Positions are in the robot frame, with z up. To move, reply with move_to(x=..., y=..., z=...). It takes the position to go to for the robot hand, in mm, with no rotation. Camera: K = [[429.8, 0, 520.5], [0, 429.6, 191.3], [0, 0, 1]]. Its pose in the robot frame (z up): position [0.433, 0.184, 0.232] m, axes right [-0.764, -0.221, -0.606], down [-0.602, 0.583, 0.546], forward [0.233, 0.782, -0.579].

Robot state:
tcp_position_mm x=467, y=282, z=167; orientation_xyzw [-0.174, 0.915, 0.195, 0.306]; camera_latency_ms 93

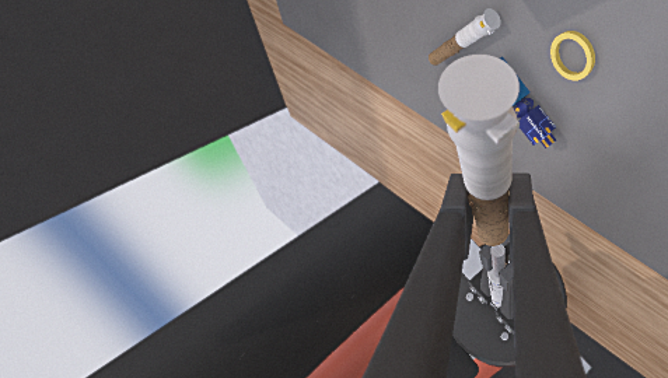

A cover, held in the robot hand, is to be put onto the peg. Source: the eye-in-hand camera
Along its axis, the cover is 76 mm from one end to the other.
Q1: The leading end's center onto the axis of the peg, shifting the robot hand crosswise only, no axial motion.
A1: move_to(x=467, y=282, z=165)
